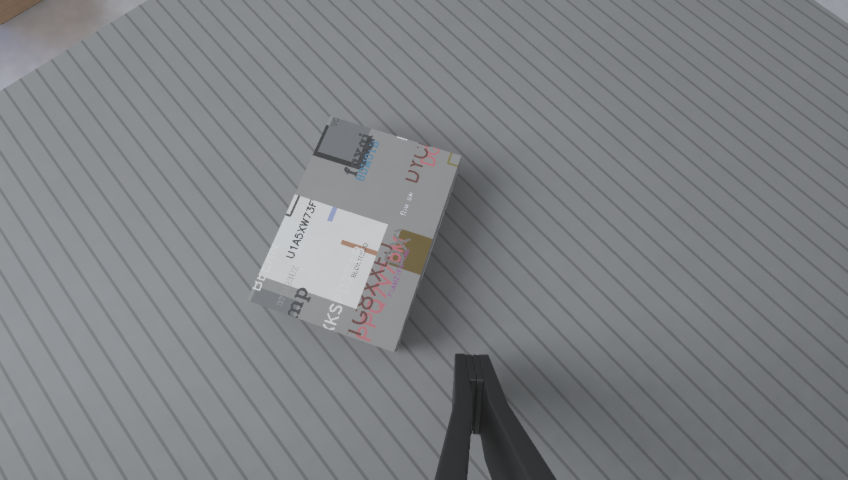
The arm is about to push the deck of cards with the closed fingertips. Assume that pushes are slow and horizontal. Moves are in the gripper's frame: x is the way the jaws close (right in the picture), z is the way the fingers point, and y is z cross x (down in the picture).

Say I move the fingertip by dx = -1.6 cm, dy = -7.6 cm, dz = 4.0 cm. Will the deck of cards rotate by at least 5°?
Yes.

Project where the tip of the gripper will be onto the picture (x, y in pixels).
[436, 179]

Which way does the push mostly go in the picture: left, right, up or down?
up

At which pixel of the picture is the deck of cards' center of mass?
[362, 230]
